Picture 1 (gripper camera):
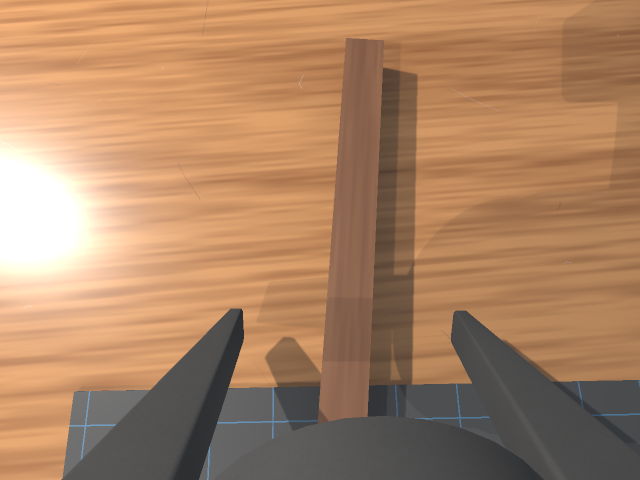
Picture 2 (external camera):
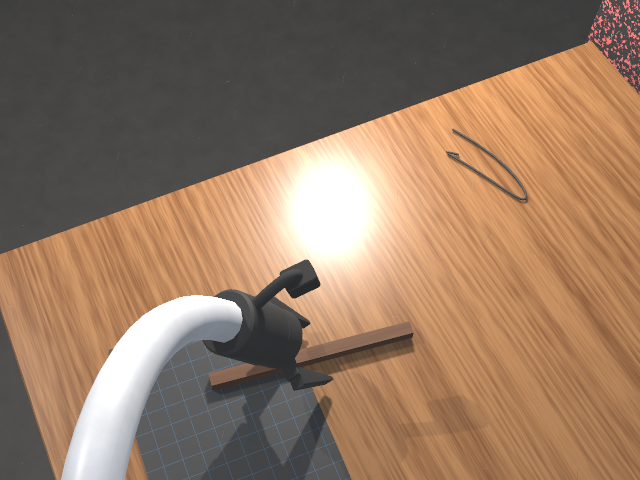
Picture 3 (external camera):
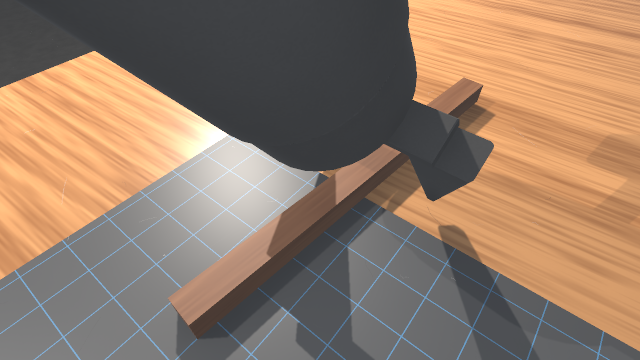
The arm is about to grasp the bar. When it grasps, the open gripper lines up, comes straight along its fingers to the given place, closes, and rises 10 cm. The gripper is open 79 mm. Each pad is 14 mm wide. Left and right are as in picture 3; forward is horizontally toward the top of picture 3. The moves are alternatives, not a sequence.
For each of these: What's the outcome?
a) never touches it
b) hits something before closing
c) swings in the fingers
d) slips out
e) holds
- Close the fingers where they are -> e
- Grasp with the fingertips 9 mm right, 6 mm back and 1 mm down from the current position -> e
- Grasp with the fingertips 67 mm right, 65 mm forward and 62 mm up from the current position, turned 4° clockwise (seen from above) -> a
